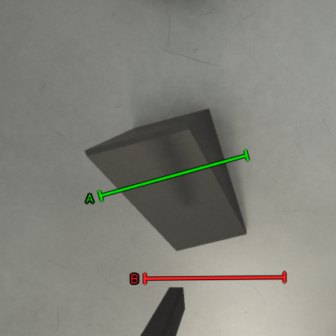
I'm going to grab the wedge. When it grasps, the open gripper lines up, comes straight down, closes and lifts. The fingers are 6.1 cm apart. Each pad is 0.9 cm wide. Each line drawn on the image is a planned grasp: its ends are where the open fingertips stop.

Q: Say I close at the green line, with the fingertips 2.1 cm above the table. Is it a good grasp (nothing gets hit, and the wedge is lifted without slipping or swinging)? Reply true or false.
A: true
